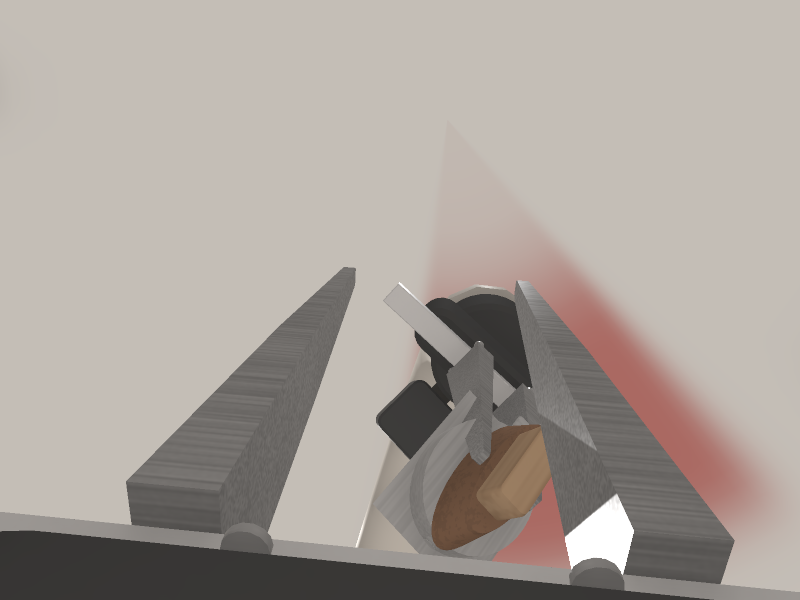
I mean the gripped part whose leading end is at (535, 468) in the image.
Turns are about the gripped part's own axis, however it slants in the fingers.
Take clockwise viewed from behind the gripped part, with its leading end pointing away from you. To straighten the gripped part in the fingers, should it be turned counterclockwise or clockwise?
clockwise
